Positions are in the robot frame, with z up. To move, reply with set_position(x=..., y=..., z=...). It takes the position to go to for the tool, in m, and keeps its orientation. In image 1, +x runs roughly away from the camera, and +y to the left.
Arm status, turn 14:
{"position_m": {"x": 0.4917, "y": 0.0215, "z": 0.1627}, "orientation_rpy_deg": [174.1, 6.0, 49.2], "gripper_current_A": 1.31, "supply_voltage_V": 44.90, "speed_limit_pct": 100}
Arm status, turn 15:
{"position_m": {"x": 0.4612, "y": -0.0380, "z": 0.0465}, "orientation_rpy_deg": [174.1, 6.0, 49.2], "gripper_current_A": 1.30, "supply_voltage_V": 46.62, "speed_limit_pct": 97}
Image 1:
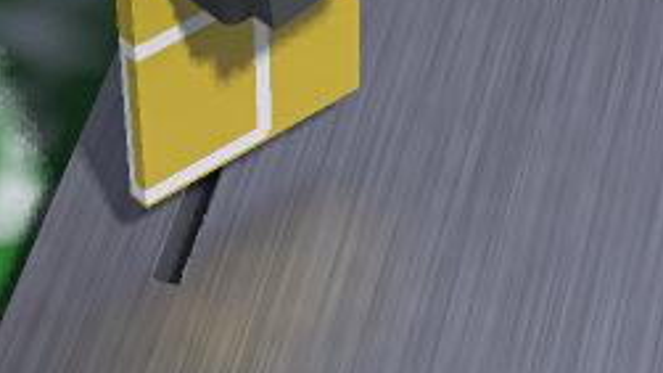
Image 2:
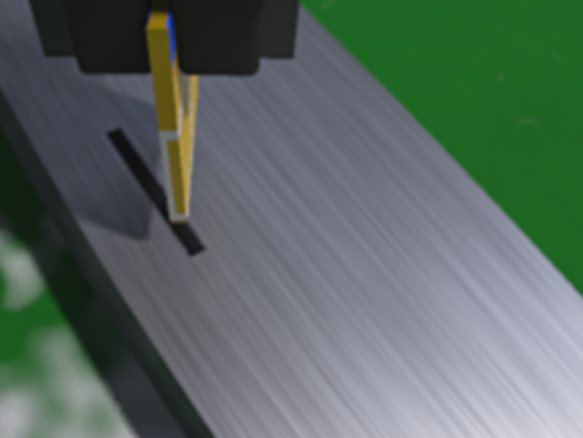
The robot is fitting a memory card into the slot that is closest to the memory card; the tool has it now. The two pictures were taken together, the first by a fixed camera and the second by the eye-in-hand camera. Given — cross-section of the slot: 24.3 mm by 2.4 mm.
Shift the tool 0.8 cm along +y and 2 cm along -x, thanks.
set_position(x=0.4412, y=-0.0300, z=0.0465)

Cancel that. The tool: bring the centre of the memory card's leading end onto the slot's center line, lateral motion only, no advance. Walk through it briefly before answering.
Now at {"x": 0.4612, "y": -0.0380, "z": 0.0465}
Move by {"x": 0.0015, "y": 0.0041, "z": 0.0000}
x: 0.4612 + 0.0015 = 0.4627
y: -0.0380 + 0.0041 = -0.0339
z: 0.0465 + 0.0000 = 0.0465
=> set_position(x=0.4627, y=-0.0339, z=0.0465)
